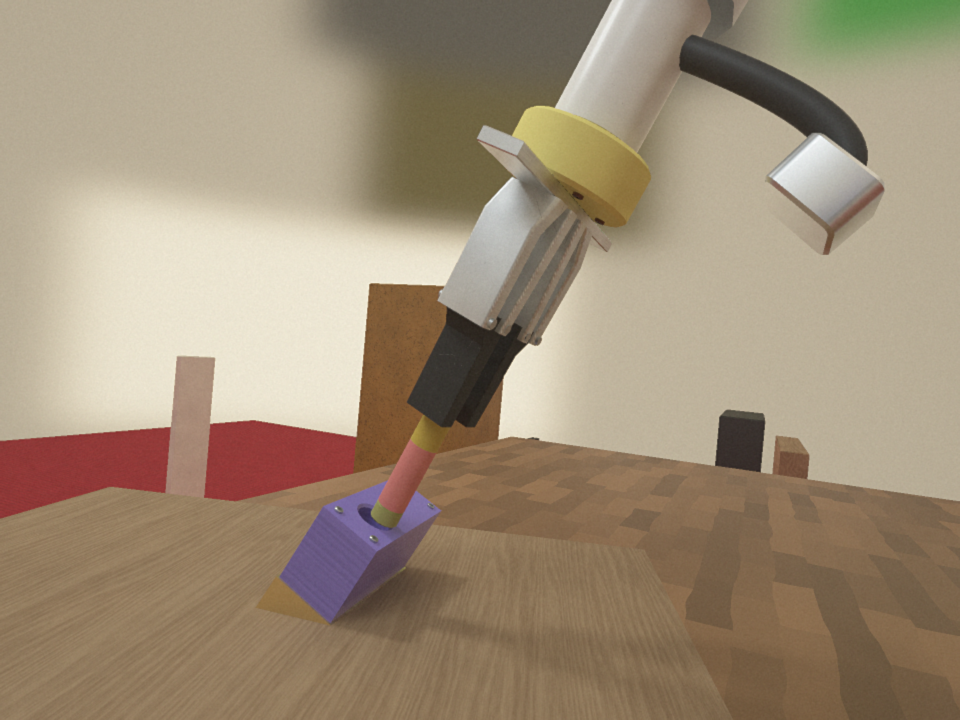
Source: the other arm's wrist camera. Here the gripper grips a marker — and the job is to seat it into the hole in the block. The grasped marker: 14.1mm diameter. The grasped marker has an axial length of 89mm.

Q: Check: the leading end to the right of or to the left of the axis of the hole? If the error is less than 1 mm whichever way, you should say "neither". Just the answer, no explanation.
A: right

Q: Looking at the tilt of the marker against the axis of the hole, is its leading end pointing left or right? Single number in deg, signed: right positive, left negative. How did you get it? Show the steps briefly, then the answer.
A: Leading end at (383, 520)
50 mm back along its center line: (431, 431)
If it were straight, that would be at (437, 435)
The difference has a component of 7.8 px left
At about 2.12 px/mm, that's 7.8 / 2.12 = 3.7 mm
Its tail end leans asin(3.7 / 50) = 4° that way, so its leading end points right
Final answer: 4
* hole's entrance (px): (375, 516)
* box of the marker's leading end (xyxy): [371, 512, 394, 527]
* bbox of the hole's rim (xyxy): [359, 505, 391, 528]
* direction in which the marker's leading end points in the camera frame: [-0.47, 0.87, 0.13]
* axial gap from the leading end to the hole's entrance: 1.5 mm
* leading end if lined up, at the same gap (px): (377, 514)
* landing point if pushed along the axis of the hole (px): (381, 522)
